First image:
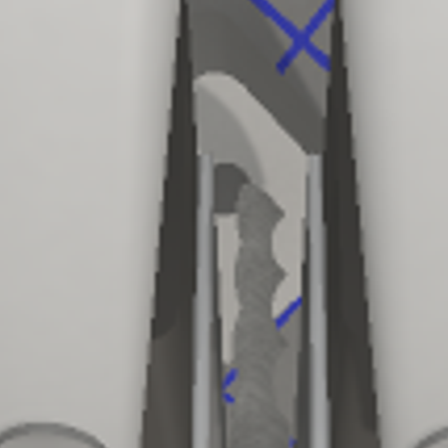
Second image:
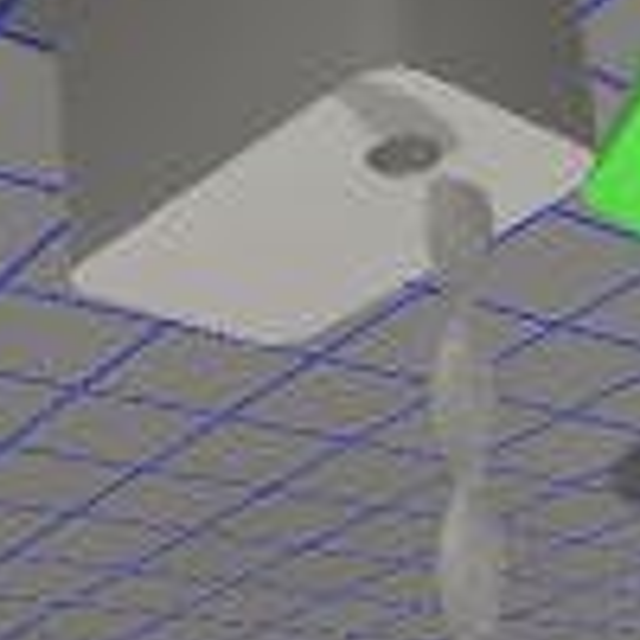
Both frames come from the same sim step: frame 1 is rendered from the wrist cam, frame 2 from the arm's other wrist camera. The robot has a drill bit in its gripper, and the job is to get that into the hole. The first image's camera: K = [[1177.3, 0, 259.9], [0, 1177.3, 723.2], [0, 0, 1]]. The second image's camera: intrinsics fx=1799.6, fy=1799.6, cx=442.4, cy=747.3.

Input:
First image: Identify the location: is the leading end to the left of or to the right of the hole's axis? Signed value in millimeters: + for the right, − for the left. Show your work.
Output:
Leading end at [260, 201], hole at [224, 189]
Gap along the axis ≈ 2.6 mm
Pushed straight in, it lands at [258, 190]
Its miss has a component of 33.6 px to the right
Scale that way ≈ 10.08 px/mm
Offset = 33.6 / 10.08 = 3.3 mm
=> 3.3

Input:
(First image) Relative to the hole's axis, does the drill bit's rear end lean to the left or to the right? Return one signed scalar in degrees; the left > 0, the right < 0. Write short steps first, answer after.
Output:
Leading end at [260, 201]
30 mm back along its center line: [260, 368]
If it were straight, that would be at [283, 359]
The difference has a component of 23.8 px to the left
At about 12.4 px/mm, that's 23.8 / 12.4 = 1.9 mm
Its rear end leans asin(1.9 / 30) = 4° that way, so its leading end points to the right
=> 4

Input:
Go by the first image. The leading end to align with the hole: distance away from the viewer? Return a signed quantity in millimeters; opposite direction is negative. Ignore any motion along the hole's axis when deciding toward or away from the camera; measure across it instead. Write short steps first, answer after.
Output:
The first image: leading end at [260, 201], hole at [224, 189]
The second image: leading end at [457, 187], hole at [404, 156]
Let g be the gap along the axis, d the offset away from the first image's camera, and s the offset to the right in the first image
s ≈ 3.3 mm
In the first image it looks 1.4 mm out along the axis: 0.38 g + 0.92 d - 0.03 s = 1.4
In the second image it looks 2.4 mm out along the axis: 0.87 g + 0.49 d - 0.05 s = 2.4
Solving: g = 2.6 mm, d = 0.5 mm
=> -0.5
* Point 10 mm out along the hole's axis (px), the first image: [229, 234]
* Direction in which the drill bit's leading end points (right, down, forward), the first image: [0.00, -0.75, 0.67]
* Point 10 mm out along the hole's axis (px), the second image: [418, 293]
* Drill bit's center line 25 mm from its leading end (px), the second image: [471, 547]
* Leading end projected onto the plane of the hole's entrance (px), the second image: [454, 152]
